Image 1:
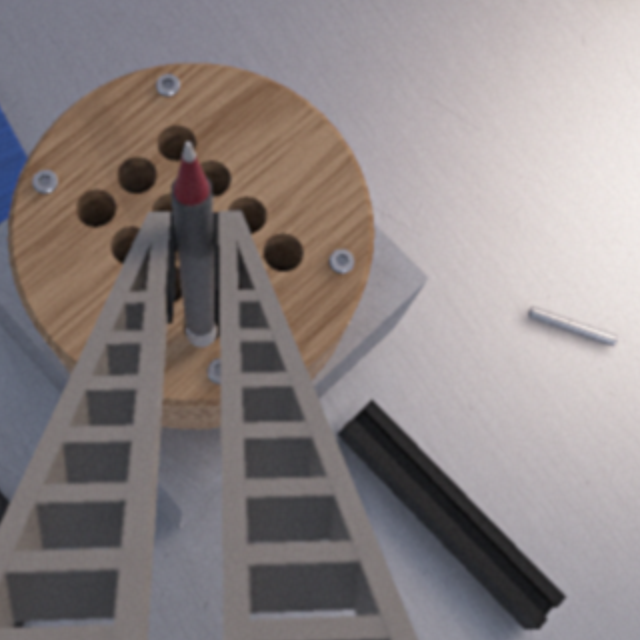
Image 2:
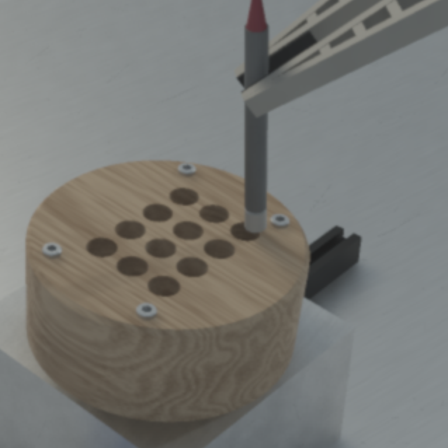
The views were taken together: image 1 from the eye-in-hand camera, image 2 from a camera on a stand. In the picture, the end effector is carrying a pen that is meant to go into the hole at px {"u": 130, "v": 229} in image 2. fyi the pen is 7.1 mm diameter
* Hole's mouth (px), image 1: (211, 178)
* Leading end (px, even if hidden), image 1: (201, 334)
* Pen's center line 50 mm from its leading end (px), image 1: (195, 247)
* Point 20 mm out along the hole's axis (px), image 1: (210, 146)
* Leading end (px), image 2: (255, 228)
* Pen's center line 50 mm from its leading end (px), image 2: (256, 97)
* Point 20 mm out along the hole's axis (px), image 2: (133, 179)
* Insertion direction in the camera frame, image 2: [-0.04, 0.76, 0.65]
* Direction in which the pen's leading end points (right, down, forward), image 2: [0.07, 0.75, 0.65]
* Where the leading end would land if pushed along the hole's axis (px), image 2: (255, 231)
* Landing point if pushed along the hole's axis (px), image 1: (201, 335)
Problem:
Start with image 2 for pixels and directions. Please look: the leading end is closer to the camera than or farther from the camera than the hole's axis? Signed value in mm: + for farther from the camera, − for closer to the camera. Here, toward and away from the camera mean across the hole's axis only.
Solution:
5.3
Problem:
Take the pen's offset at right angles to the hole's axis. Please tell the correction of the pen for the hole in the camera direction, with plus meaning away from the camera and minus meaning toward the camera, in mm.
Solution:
-5.3 mm
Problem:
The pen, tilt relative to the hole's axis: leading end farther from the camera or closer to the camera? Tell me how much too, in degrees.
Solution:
Farther, 1°
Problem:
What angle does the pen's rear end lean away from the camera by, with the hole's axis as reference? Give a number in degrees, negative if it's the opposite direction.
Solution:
-1
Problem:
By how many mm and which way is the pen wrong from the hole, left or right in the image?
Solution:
40.4 mm right
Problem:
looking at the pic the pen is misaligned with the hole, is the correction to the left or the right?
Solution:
to the left
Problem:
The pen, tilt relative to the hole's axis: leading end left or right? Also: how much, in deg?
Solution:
Right, 6°
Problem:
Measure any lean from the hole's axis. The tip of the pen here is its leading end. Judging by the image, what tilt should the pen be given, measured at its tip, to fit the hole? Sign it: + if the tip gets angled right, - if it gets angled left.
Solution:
-6°
